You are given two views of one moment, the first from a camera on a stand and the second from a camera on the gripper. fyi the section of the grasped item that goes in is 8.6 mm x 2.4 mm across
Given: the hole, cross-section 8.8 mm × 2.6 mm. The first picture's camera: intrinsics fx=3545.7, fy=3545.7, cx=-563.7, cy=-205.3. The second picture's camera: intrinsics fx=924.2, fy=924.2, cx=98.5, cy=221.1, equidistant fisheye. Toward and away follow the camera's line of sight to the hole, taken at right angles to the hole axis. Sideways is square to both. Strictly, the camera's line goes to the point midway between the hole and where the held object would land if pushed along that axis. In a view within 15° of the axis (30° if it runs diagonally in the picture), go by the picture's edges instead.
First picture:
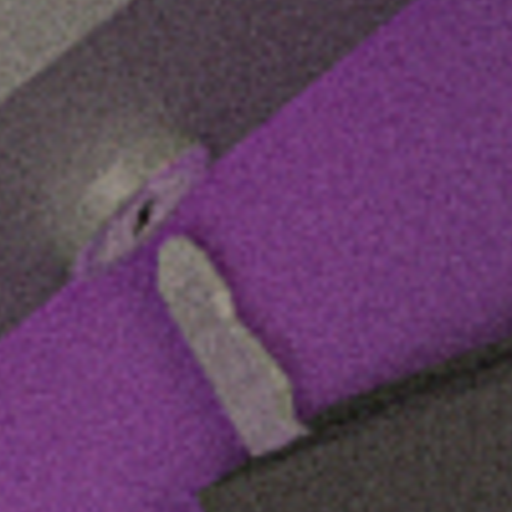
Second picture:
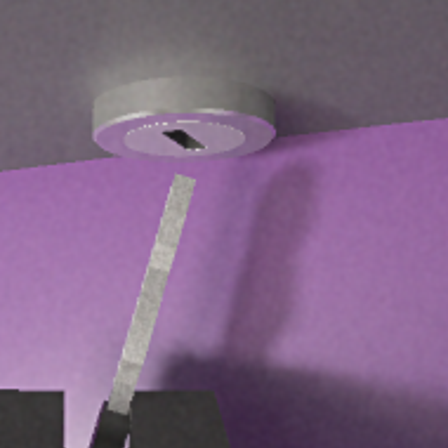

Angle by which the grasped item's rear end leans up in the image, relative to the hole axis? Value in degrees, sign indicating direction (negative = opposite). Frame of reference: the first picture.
-16

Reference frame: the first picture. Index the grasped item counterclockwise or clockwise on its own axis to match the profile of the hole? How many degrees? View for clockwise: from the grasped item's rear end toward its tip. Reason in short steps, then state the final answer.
Across its tip, its midline runs from (166, 250) to (177, 238)
Matched to the hole, that would run from (170, 249) to (173, 239)
So it's rolled about 26° clockwise
=> counterclockwise, 26 degrees

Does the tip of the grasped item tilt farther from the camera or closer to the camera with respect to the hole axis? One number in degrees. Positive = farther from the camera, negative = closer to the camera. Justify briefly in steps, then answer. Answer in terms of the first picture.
If it were straight, the grasped item would be seen about 77° from end-on
It's seen about 69° from end-on
Its rear end leans 77 - 69 = 8° closer to the camera, so its tip points farther from the camera
=> 8
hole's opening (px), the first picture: (143, 217)
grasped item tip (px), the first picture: (171, 244)
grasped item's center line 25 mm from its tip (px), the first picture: (276, 428)
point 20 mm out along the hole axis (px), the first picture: (268, 336)
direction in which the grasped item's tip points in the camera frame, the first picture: [-0.36, -0.76, 0.54]
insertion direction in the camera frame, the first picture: [-0.63, -0.63, 0.45]
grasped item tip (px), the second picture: (185, 177)
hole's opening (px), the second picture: (184, 139)
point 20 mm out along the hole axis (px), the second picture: (186, 307)
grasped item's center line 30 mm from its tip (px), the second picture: (112, 422)
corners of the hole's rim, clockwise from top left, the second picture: (159, 131), (181, 128), (207, 147), (187, 150)
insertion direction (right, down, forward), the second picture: [0.00, -0.98, 0.19]
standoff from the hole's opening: 4.7 mm
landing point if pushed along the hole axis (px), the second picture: (184, 139)
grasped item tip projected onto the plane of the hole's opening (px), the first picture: (143, 216)
